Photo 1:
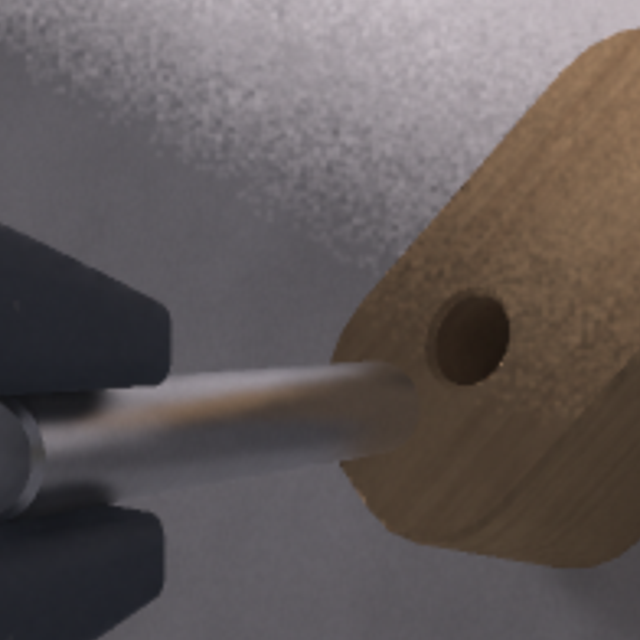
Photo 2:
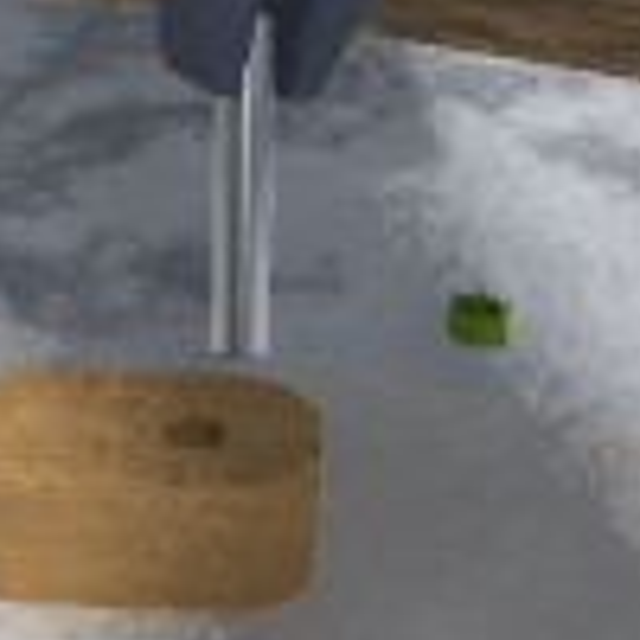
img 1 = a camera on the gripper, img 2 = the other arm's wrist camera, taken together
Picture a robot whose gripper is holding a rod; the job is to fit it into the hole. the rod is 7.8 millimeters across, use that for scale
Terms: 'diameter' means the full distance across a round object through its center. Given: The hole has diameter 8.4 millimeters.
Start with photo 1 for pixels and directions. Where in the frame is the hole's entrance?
(467, 338)

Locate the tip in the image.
(379, 407)

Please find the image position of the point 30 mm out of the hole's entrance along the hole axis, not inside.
(199, 246)

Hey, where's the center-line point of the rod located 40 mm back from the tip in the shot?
(57, 447)

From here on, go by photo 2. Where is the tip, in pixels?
(239, 354)

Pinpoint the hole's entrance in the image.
(192, 429)

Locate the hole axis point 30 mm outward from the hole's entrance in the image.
(198, 236)

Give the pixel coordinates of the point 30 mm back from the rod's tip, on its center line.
(243, 134)

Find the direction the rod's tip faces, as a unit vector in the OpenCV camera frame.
[0.00, 0.95, 0.32]

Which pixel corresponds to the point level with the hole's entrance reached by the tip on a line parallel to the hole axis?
(237, 410)

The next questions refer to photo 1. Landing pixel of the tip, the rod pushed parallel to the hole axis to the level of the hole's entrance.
(452, 426)

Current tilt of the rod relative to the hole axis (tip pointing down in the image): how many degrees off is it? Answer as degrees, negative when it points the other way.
-10

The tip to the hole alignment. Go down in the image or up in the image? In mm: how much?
Up, 7.9 mm

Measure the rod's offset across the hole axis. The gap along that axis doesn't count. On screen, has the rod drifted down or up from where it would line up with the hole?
Down

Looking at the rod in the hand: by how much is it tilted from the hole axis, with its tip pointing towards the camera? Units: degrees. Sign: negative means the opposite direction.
-19

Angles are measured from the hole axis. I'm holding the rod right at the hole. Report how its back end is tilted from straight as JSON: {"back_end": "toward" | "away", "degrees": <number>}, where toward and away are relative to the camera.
{"back_end": "toward", "degrees": 19}
